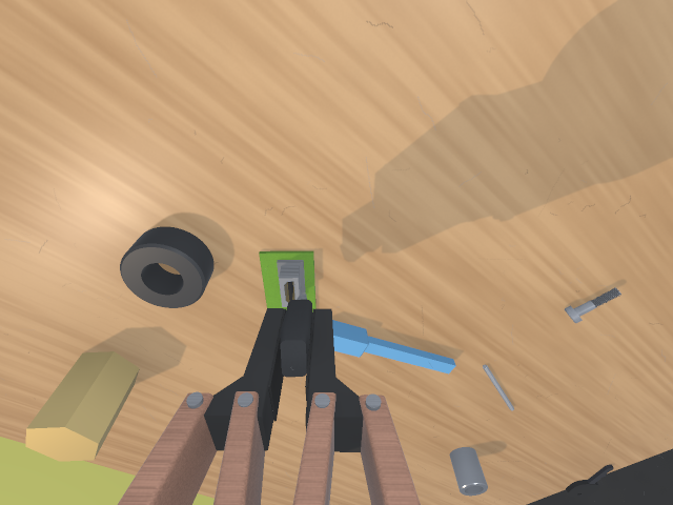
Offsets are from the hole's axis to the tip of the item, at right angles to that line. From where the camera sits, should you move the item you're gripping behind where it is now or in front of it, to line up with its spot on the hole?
Behind
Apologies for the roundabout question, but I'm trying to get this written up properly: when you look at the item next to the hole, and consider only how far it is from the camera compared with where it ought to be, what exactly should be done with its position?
Move it farther from the camera
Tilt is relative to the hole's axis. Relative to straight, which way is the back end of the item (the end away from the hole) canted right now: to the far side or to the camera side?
Camera side
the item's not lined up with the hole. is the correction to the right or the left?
to the left
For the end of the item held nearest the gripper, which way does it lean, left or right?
left
